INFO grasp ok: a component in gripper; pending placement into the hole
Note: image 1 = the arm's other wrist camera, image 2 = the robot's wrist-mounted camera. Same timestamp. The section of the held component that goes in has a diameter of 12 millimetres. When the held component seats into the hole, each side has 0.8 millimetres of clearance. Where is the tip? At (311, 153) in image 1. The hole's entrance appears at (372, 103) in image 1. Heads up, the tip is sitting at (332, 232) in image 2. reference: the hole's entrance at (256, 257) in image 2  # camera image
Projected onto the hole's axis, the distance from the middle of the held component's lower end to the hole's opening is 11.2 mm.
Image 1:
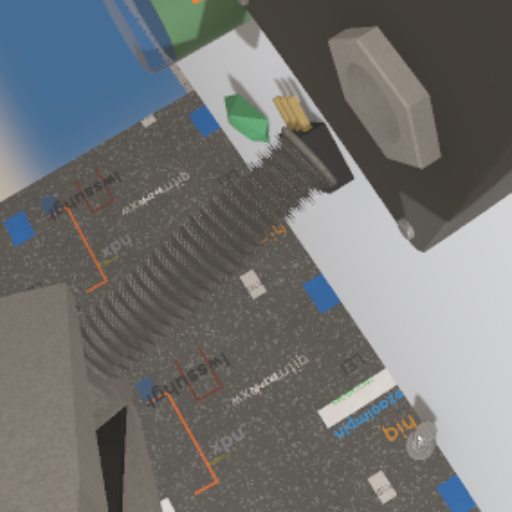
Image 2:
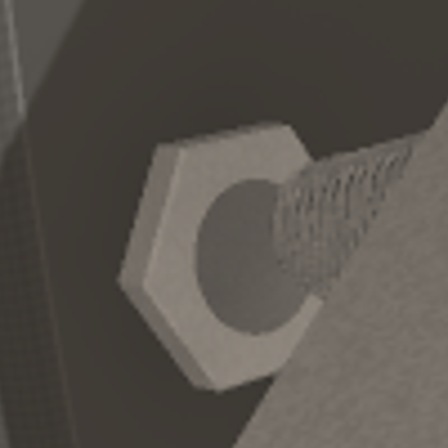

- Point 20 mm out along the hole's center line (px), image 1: (257, 173)
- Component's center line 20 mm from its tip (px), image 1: (211, 246)
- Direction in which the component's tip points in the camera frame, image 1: [0.72, -0.69, -0.07]
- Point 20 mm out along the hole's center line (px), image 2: (418, 275)
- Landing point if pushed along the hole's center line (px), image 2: (244, 223)
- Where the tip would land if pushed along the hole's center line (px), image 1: (373, 115)
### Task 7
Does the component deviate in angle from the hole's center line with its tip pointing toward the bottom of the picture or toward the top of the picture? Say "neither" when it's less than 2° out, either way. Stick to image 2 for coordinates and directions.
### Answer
Down
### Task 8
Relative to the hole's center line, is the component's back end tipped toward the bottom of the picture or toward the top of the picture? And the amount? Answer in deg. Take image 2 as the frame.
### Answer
Up, 9°
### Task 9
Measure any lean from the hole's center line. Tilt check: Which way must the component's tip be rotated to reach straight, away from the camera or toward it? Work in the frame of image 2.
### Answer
The tip must be rotated 13° toward the camera.
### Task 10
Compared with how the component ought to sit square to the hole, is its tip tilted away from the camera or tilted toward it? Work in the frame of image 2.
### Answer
Away from the camera
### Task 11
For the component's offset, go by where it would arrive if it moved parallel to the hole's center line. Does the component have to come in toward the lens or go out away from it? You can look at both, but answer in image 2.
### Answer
out
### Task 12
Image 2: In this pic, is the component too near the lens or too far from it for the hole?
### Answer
Too near
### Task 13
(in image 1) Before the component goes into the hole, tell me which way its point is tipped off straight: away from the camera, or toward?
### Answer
Toward
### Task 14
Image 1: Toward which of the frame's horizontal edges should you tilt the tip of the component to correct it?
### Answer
Toward the bottom edge
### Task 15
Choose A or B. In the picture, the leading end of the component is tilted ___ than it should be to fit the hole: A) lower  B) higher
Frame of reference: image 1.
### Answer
B
